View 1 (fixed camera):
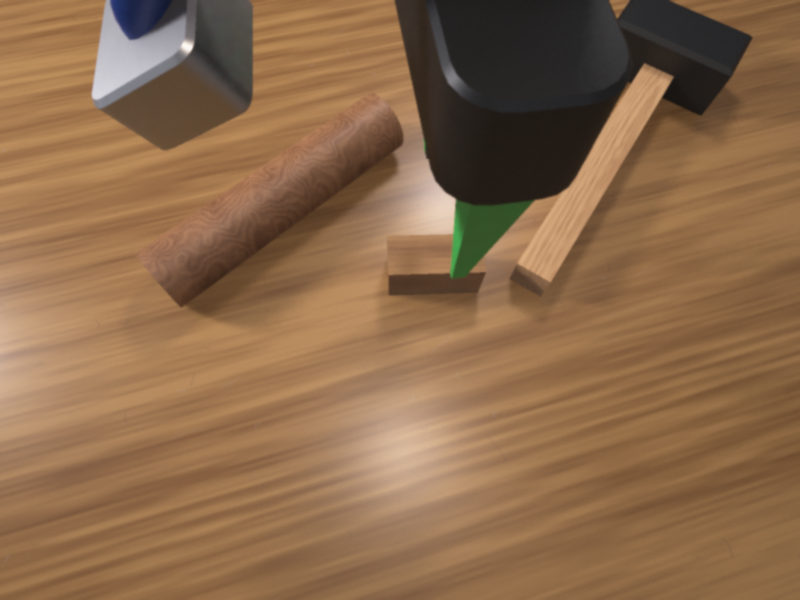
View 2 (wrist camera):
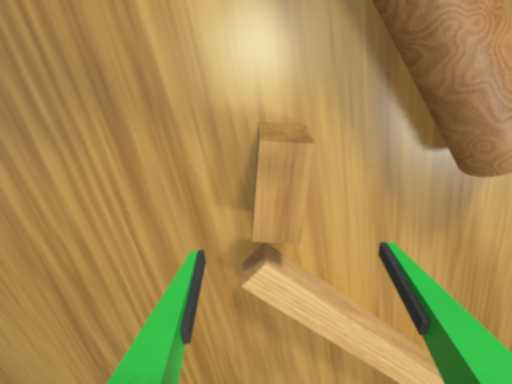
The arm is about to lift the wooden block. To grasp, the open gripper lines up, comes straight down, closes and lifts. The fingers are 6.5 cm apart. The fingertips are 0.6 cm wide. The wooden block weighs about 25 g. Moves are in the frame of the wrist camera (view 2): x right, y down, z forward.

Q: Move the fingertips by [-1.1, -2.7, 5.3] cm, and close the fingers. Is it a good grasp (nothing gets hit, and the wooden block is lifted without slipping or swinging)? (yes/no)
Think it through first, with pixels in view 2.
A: Open fingertips: [198, 185] and [321, 179]
Their height above the table: 1.3 cm
Way in: clear.
The fingers overlap it by 1.7 cm from their tips.
Width at the pads: 2.5 cm
Once gripped, the pads press on it head-on.
Weight: about 25 g
Center of mass: [279, 183], 0.0 cm horizontally from the middle of where it's gripped
The pads can hold that.
Answer: yes

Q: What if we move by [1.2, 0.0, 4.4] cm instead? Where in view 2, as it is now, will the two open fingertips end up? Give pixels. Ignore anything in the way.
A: [241, 238] and [371, 232]

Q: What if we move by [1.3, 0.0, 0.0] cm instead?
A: [240, 255] and [413, 248]
